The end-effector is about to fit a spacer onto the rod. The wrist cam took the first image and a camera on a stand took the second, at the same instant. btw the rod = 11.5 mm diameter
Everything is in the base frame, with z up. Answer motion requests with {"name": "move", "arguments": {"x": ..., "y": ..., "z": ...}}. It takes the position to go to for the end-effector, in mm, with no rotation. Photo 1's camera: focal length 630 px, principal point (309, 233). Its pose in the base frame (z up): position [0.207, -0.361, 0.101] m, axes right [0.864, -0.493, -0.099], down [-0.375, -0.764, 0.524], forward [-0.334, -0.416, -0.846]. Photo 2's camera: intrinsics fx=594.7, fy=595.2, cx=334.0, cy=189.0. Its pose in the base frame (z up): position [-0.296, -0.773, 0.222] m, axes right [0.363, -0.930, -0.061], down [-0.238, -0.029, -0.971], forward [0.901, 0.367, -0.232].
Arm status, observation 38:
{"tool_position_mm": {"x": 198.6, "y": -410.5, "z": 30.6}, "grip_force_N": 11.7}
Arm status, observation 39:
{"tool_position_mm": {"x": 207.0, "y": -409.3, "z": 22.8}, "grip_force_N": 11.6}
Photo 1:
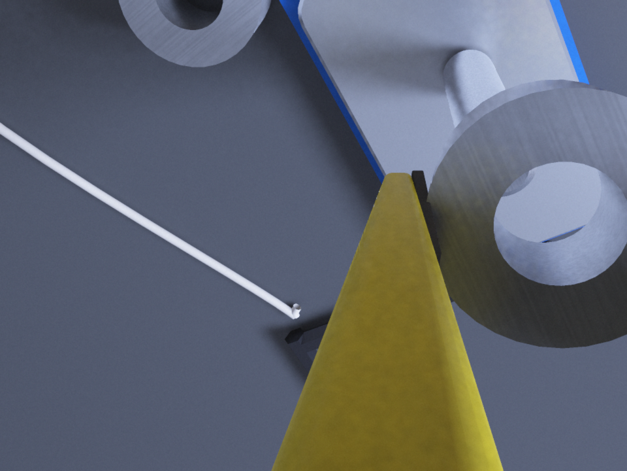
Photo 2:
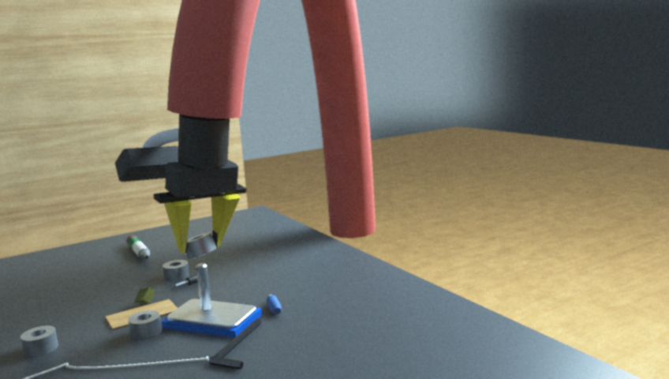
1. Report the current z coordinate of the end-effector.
22.8
